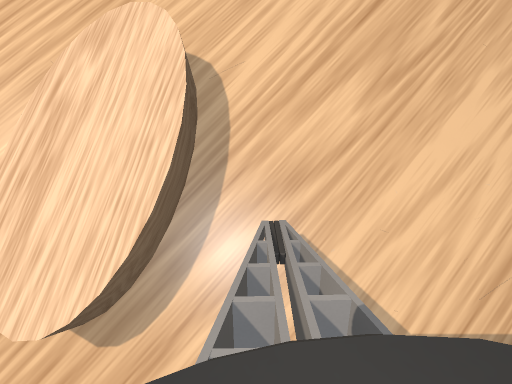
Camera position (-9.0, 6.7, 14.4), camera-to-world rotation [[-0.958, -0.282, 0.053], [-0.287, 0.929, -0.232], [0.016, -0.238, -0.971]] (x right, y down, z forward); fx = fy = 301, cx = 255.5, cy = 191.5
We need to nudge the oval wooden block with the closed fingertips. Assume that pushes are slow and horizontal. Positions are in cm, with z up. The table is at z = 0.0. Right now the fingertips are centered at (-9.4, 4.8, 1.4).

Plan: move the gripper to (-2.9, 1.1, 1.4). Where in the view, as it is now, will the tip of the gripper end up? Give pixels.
(163, 110)

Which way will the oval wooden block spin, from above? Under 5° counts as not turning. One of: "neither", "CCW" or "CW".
CCW

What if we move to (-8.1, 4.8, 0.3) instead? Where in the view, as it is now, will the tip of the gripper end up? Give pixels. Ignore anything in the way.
(246, 220)
